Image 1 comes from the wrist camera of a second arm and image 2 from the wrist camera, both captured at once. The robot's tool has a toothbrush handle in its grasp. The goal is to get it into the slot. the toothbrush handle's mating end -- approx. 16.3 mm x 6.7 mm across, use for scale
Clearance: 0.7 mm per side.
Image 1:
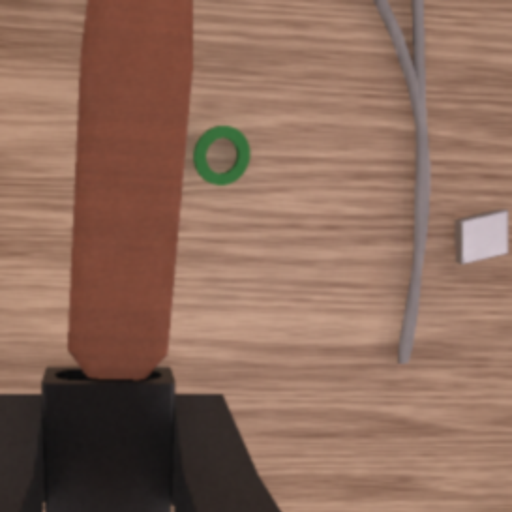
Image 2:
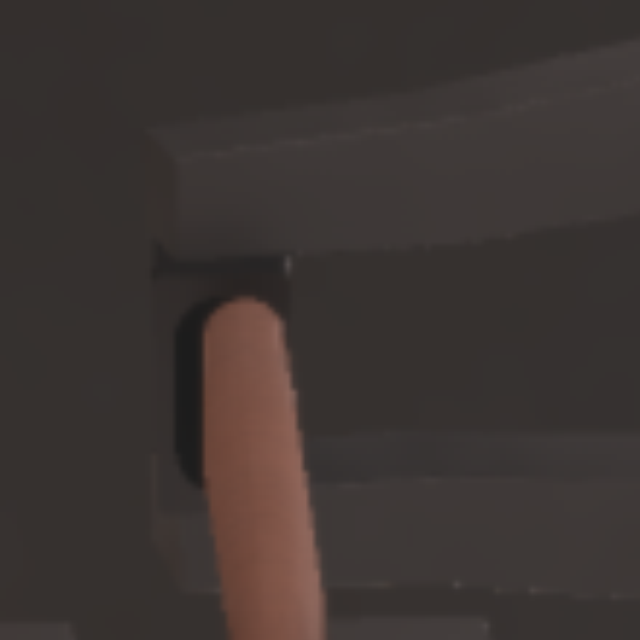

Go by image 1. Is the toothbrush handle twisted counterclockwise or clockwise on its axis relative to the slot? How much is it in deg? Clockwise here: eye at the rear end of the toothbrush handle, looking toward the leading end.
8° counterclockwise
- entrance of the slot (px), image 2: (221, 396)
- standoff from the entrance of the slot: 0 mm
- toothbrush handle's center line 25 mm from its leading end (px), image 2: (257, 457)
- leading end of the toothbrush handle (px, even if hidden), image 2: (251, 383)
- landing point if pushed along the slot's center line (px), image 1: (116, 378)
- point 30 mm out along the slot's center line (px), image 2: (227, 512)
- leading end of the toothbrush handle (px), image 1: (116, 375)
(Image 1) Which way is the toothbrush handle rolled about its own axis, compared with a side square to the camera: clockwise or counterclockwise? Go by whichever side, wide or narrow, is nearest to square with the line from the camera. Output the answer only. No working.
counterclockwise
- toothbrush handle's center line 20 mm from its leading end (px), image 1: (124, 248)
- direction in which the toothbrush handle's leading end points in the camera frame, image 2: [0.01, -0.37, 0.93]
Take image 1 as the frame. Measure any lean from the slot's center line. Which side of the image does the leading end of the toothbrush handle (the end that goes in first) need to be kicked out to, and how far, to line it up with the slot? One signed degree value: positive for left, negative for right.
-4°
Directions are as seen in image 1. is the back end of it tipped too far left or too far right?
right
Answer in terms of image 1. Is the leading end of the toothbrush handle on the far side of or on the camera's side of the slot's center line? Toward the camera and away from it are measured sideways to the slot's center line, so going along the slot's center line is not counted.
camera's side
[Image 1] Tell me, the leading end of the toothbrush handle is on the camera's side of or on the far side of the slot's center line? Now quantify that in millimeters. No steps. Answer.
3 mm to the camera's side
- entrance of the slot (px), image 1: (108, 374)
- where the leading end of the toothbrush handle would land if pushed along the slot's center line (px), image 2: (251, 382)
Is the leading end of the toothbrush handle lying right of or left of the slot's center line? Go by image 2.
right
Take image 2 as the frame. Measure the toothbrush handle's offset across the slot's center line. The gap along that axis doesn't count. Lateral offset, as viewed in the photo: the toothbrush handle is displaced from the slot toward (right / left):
Right
